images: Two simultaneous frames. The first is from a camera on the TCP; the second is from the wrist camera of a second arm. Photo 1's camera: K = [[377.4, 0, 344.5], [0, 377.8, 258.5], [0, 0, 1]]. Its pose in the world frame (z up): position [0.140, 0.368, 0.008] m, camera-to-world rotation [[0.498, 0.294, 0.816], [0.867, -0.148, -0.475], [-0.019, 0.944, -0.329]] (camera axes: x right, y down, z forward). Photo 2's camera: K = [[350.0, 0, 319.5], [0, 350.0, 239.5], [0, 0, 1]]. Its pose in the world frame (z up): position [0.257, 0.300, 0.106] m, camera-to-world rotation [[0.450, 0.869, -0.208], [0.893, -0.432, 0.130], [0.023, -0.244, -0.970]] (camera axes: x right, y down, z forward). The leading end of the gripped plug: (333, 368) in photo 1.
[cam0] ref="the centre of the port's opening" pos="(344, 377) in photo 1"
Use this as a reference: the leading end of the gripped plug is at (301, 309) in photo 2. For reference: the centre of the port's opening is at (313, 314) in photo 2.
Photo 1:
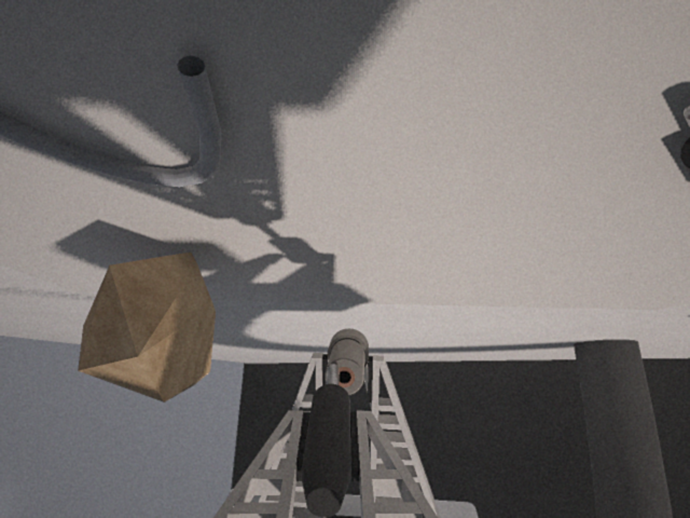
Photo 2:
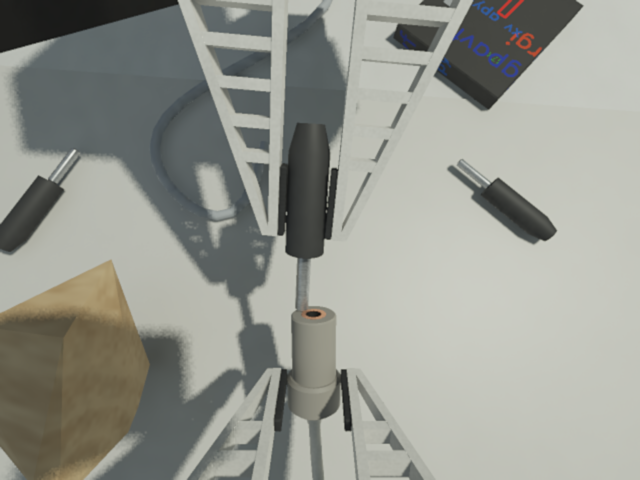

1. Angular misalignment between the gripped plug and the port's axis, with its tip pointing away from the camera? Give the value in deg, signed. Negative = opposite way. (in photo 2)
+6.4

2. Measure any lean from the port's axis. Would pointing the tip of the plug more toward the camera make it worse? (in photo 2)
No

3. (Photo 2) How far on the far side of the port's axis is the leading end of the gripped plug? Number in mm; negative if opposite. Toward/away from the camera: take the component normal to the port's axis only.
+3.0

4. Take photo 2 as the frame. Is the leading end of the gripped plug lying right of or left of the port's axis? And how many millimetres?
Left, 3.5 mm
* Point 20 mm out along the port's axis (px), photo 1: (339, 407)
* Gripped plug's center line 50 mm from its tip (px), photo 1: (324, 494)
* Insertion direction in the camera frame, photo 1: [0.07, -0.12, 0.99]
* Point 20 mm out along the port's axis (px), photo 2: (313, 246)
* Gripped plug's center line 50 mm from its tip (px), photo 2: (310, 131)
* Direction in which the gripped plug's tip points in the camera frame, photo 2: [-0.06, 0.95, 0.31]
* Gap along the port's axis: 0.3 mm
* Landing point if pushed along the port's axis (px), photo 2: (301, 310)
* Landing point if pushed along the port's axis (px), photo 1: (333, 368)
